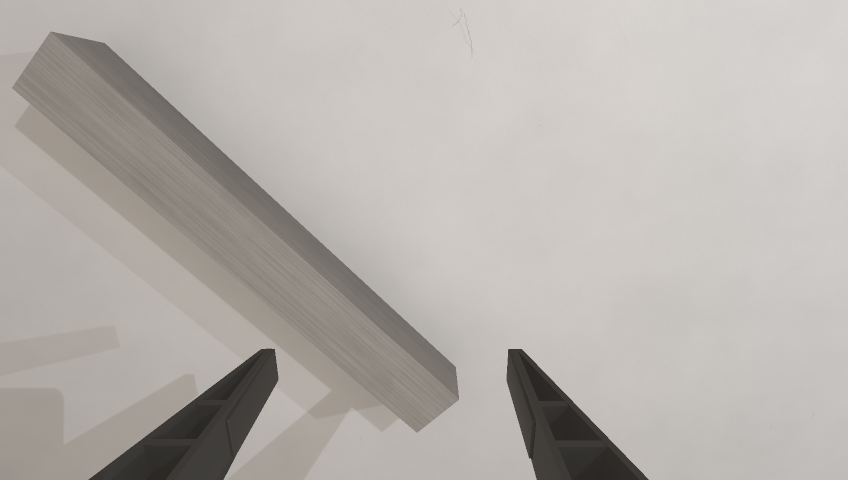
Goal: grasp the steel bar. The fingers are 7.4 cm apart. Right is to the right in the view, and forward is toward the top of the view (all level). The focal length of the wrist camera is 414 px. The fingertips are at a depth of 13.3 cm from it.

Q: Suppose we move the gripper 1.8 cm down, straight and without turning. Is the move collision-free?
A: Yes

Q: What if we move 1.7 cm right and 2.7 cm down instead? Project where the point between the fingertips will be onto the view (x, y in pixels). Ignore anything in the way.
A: (441, 323)

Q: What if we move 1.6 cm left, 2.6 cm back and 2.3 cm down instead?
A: (356, 387)

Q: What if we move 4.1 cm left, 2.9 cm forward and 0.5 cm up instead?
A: (246, 286)
